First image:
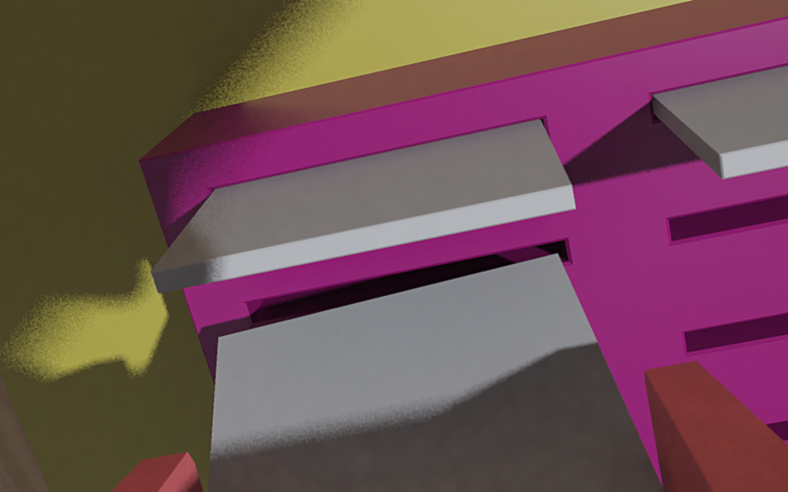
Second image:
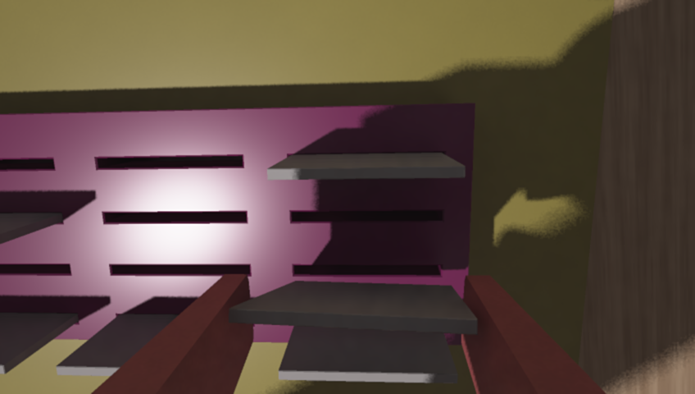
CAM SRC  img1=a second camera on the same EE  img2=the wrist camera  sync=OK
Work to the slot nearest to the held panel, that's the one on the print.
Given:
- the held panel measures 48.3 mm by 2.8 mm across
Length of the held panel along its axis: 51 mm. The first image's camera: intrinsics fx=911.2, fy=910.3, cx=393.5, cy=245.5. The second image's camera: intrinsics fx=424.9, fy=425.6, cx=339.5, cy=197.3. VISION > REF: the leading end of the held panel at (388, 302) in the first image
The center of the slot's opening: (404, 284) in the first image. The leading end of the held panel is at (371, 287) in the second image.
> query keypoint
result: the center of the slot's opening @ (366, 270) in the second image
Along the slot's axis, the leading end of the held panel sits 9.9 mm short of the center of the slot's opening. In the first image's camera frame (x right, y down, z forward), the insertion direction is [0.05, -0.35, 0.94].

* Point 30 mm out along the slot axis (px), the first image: (395, 381)
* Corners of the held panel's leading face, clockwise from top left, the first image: (218, 336), (557, 252), (559, 268), (225, 350)
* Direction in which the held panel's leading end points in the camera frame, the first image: [-0.11, -0.57, 0.81]
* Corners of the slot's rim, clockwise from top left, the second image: (293, 265), (441, 265), (441, 275), (293, 275)
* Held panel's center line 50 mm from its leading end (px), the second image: (347, 319)
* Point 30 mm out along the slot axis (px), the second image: (366, 312)
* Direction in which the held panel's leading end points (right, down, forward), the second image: [0.16, 0.08, 0.98]
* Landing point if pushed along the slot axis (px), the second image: (371, 275)
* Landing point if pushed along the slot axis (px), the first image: (392, 275)
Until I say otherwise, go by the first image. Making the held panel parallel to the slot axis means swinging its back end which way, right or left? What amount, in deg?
Left, 10°
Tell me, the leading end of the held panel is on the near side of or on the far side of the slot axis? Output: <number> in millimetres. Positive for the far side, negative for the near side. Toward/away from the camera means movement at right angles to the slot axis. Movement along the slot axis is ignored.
-1.1
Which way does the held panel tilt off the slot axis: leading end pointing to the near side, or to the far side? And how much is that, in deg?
Near side, 14°
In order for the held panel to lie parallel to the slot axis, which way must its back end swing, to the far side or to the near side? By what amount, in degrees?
Near side, 14°
